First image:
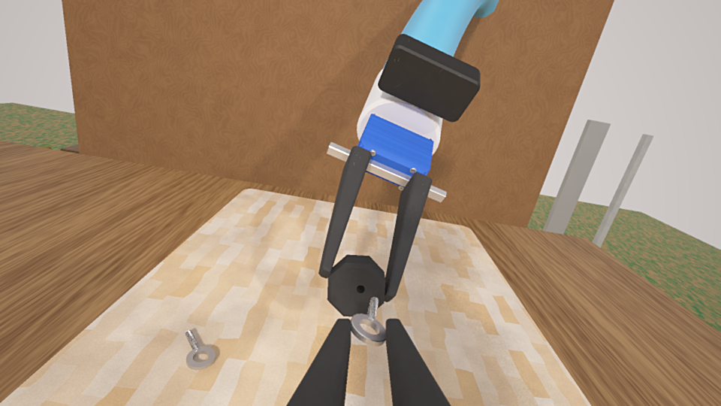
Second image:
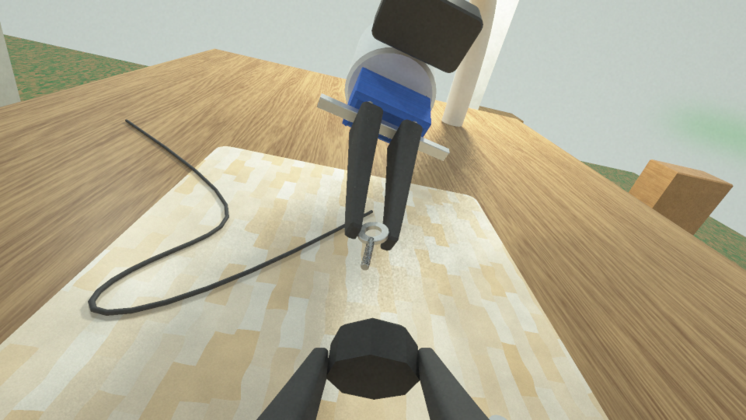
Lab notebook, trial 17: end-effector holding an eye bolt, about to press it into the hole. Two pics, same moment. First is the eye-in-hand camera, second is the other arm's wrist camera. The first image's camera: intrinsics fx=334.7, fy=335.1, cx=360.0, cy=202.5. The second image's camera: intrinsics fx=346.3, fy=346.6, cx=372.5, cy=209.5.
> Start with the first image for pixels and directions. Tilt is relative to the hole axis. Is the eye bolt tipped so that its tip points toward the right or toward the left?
Its tip points toward the right.
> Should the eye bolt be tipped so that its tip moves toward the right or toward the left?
Its tip should move toward the left.
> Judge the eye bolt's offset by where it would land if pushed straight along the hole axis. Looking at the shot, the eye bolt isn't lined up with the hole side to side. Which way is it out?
Right
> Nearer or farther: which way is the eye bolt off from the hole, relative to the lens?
Nearer
